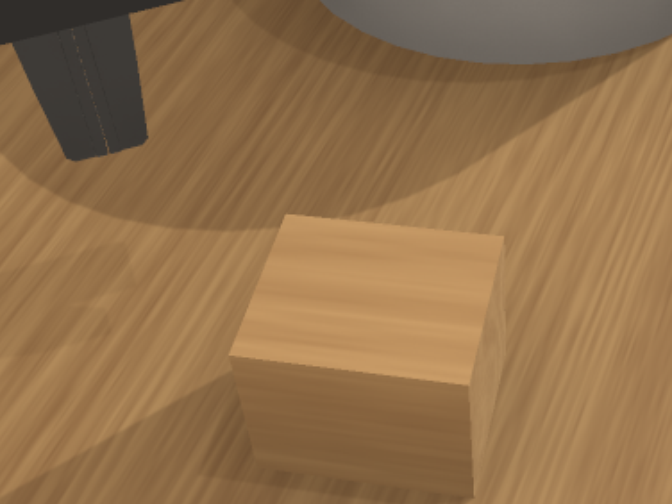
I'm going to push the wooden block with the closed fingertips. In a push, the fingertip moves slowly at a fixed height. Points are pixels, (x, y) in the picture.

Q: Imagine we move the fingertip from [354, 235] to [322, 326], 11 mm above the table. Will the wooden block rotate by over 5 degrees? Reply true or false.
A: true
